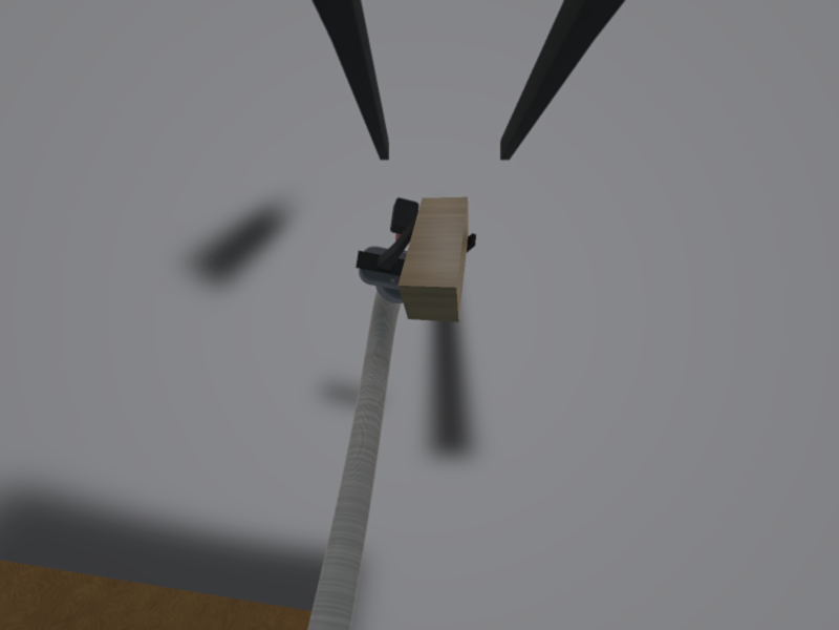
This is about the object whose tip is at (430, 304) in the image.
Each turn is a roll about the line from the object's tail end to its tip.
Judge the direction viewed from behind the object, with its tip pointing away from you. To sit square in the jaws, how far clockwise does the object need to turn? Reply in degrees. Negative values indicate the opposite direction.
-25

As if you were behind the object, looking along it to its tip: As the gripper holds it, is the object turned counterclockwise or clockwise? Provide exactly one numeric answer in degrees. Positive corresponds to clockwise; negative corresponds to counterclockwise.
25

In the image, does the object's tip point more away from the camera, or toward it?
toward

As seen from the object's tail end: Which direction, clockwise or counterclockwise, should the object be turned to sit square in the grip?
counterclockwise
